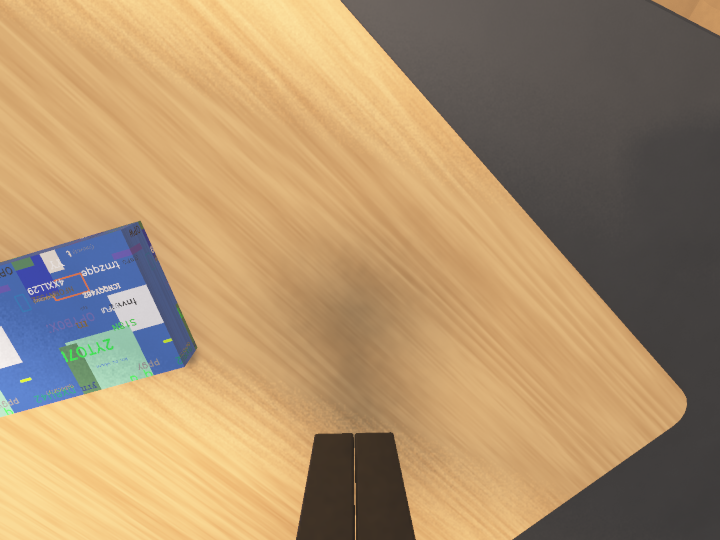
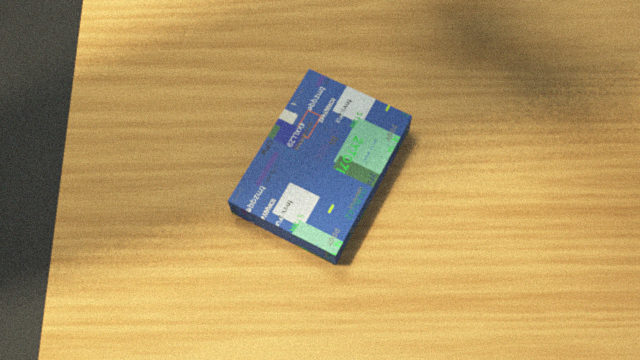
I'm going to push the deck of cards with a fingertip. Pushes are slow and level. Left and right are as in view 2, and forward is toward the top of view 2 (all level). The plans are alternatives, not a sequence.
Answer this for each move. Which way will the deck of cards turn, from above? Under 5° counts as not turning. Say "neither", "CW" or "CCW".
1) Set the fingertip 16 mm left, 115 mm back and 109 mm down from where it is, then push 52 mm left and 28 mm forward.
CCW
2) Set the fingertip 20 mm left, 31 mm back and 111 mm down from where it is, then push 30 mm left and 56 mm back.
CW
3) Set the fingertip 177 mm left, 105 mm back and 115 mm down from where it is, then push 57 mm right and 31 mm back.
CCW
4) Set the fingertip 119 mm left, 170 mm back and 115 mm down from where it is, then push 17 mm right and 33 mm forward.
neither
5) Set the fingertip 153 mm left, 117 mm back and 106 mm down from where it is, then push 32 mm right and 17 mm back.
CCW
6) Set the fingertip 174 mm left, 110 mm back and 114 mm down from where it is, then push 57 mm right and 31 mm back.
CCW
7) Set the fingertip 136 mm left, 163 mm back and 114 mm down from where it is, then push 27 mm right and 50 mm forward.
CW
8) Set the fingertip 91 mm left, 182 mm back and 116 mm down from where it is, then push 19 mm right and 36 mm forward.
CCW
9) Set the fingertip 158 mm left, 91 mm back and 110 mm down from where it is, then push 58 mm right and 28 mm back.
CCW
